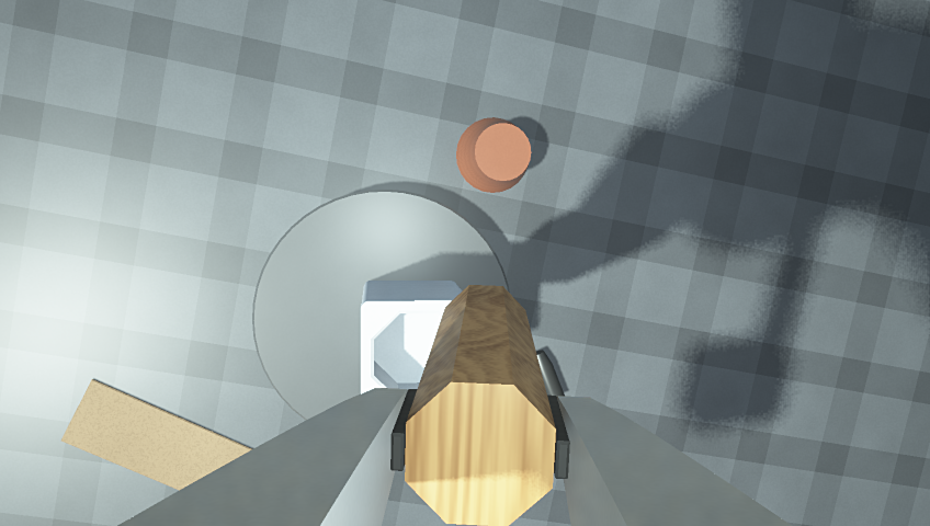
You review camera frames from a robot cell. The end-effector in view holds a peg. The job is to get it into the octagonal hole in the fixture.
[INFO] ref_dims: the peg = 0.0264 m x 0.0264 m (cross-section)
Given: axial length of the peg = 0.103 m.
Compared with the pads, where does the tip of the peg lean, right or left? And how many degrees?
0°

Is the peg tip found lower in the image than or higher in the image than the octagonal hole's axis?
higher

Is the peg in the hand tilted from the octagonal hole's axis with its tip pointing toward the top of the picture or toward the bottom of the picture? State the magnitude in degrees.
up, 2°

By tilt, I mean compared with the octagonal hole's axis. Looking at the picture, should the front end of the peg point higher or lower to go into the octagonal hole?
lower

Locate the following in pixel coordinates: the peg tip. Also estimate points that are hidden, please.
(484, 324)

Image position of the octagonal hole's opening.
(418, 357)

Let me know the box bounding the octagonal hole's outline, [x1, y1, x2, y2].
[373, 313, 462, 400]

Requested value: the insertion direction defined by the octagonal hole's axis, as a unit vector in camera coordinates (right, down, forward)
[-0.13, -0.10, 0.99]

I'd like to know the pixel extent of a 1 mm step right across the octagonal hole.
2.9

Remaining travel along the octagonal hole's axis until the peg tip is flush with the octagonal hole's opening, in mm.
Hard to tell from nearly end-on: probably 0 to 12 mm. A look from the side would help.

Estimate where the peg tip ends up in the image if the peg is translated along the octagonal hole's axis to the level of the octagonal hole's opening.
(480, 320)
